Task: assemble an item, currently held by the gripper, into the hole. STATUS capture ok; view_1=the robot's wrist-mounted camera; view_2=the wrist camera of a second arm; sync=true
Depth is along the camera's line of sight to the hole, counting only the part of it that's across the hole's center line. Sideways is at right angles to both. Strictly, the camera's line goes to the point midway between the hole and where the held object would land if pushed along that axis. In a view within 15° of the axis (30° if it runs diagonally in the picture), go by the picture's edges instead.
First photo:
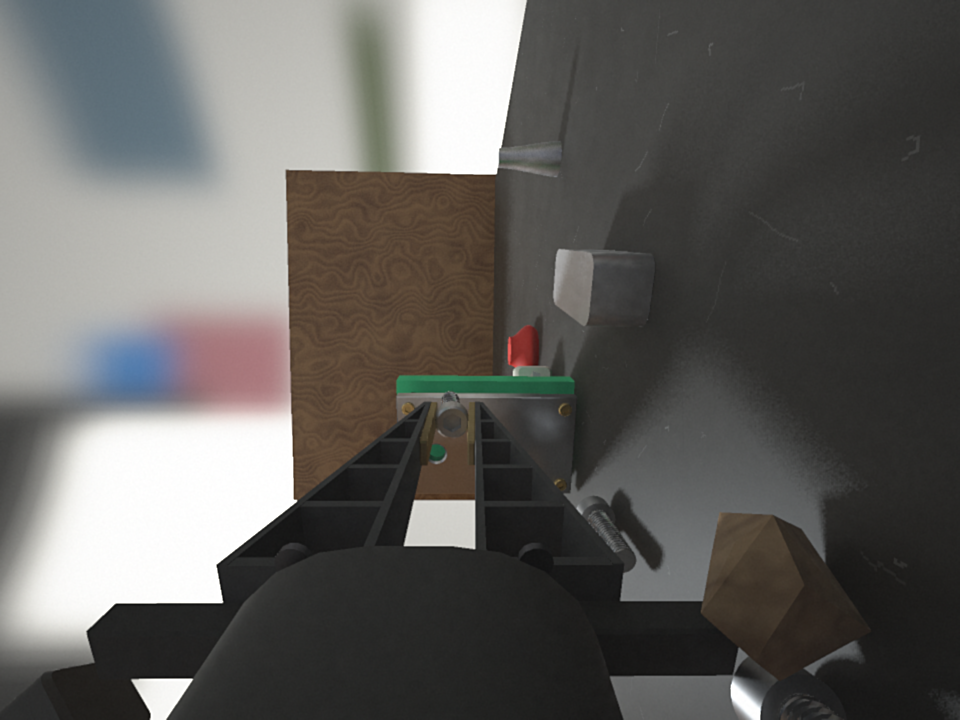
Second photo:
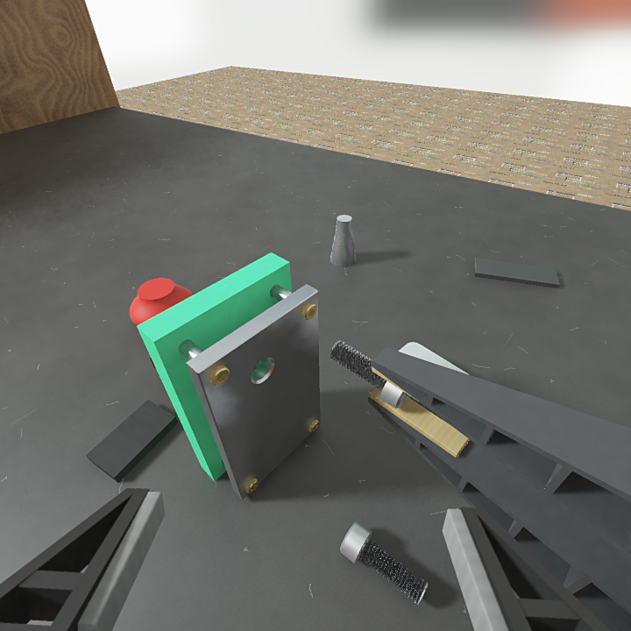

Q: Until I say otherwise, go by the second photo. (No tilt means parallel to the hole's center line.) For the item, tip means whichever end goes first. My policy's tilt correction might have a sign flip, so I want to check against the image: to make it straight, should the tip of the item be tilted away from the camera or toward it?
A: The tip should be tilted away from the camera.
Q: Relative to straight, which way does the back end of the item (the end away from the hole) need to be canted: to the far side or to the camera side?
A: Camera side
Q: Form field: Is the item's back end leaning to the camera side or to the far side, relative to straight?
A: The back end leans 5° to the far side.
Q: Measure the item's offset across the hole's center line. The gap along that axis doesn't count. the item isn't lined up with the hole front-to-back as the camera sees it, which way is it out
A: back, away from the camera
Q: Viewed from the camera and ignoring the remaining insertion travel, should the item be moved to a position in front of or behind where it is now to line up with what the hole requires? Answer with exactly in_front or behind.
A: in_front
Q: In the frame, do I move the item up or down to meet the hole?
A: down
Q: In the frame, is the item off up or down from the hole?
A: up
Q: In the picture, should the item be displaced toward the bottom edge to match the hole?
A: Yes
